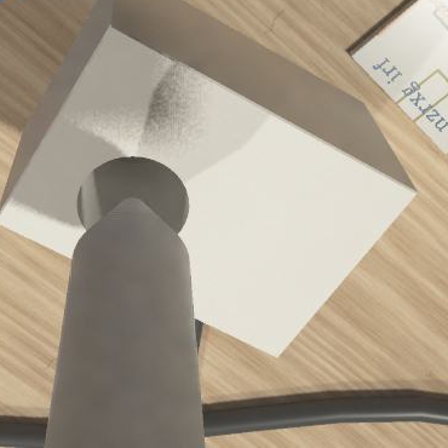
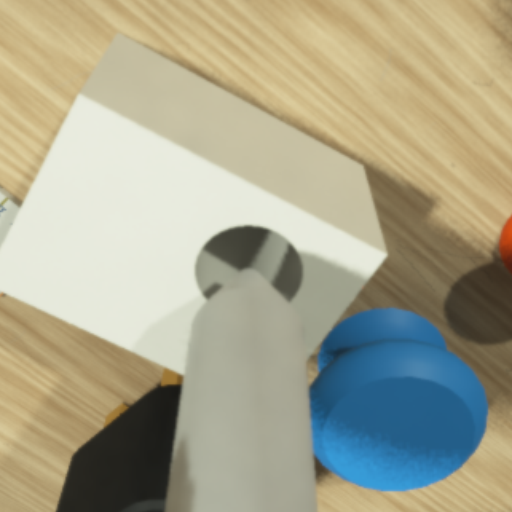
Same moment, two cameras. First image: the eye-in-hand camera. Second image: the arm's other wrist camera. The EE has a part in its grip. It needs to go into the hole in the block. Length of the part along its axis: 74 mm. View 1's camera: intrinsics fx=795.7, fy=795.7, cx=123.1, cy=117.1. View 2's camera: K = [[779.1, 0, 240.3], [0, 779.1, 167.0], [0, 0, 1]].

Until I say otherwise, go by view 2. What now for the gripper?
It's lined up and straight, so push it straight in.
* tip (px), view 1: (132, 208)
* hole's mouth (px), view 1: (132, 206)
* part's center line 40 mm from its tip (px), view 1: (127, 378)
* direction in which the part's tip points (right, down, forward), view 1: [0.03, -0.42, 0.91]
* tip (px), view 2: (248, 279)
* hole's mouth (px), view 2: (248, 272)
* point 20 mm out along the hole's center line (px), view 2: (246, 343)
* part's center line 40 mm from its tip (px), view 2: (243, 450)
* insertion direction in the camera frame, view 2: [0.03, -0.42, 0.91]
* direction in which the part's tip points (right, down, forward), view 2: [0.03, -0.42, 0.91]
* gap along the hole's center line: 1.5 mm
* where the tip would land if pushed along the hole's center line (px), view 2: (249, 274)
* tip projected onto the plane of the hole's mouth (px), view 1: (132, 204)

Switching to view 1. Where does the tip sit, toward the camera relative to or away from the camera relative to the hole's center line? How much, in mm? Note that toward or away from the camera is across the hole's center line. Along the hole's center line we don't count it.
toward, 0.4 mm
